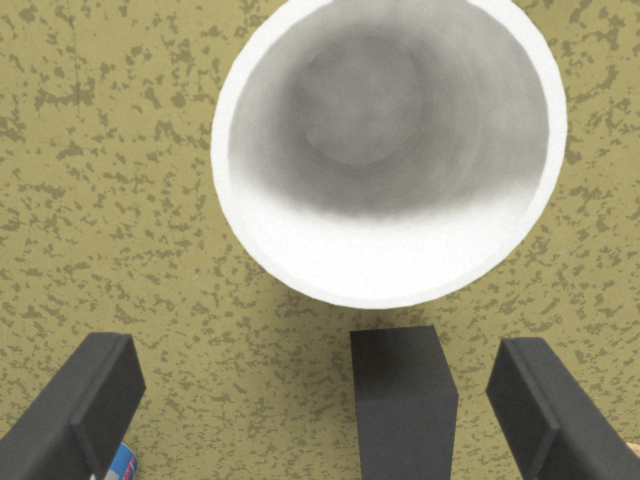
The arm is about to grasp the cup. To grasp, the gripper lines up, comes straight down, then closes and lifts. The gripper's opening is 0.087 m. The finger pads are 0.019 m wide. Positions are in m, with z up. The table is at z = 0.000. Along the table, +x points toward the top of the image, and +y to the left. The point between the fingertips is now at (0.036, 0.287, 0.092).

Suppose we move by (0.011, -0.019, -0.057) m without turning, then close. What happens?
A finger catches its edge, and pushes it aside.

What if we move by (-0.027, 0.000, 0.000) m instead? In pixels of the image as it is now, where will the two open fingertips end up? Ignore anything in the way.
(160, 431) and (472, 434)

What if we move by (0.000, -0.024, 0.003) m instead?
(234, 371) and (596, 375)
